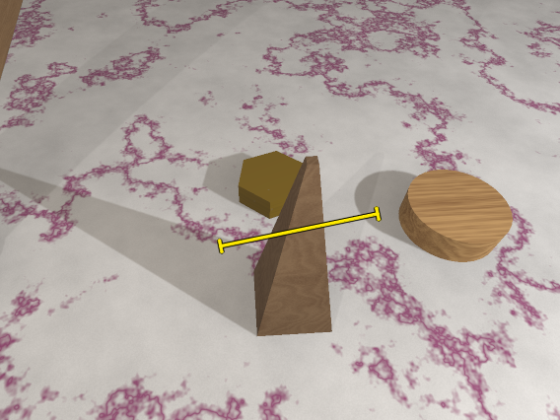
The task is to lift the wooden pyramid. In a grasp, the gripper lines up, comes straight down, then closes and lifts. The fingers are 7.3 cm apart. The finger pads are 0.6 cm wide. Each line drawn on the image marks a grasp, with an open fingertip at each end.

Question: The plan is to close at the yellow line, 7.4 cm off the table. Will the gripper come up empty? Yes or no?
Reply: No
